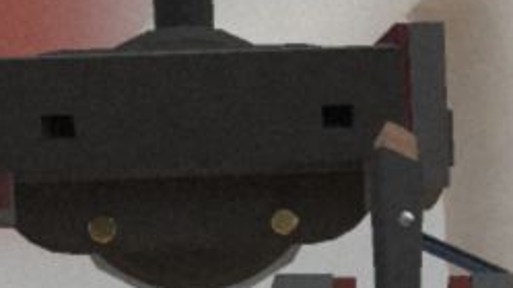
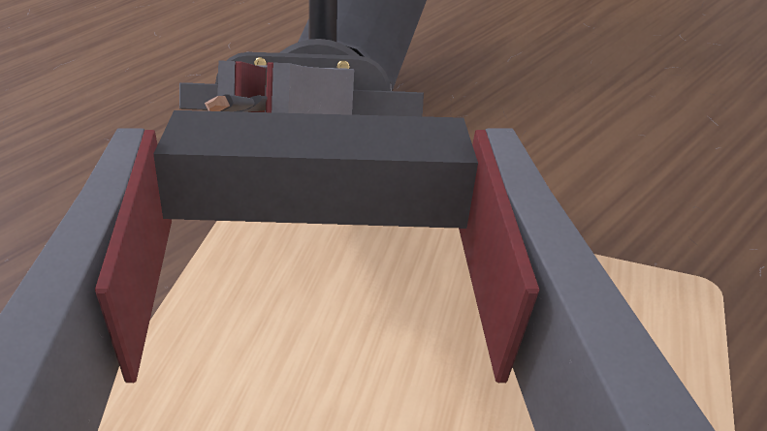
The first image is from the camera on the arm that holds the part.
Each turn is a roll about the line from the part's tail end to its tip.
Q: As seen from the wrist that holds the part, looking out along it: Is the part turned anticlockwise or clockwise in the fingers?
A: clockwise
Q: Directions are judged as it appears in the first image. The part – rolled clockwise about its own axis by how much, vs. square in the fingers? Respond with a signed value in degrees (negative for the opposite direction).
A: +29
